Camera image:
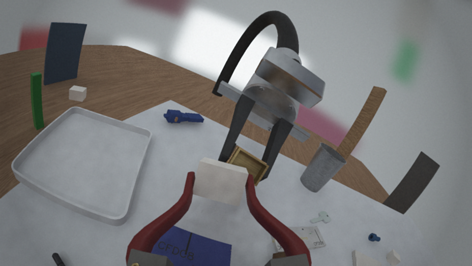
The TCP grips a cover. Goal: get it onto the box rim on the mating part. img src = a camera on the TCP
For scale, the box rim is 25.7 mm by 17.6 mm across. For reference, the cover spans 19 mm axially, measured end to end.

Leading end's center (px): [221, 177]
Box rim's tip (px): [248, 167]
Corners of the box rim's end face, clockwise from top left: [239, 147], [269, 166], [256, 186], [225, 168]
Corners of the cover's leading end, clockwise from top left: [204, 157], [246, 167], [238, 196], [197, 185]
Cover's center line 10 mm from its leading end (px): [220, 180]
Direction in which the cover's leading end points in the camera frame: [-0.02, 0.02, 1.00]
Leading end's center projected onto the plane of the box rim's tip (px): [221, 176]

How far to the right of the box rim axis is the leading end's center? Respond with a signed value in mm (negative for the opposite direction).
-18.7

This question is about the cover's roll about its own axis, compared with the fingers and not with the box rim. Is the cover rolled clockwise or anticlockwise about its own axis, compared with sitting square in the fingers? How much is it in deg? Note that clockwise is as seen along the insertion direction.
12 degrees clockwise

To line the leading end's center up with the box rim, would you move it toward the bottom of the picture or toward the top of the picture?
Up

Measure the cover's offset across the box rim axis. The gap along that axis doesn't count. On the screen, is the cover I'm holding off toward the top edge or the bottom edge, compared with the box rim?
bottom

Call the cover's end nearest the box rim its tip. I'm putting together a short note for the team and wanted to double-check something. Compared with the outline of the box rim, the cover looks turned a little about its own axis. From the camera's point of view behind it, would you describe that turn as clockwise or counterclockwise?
Counterclockwise
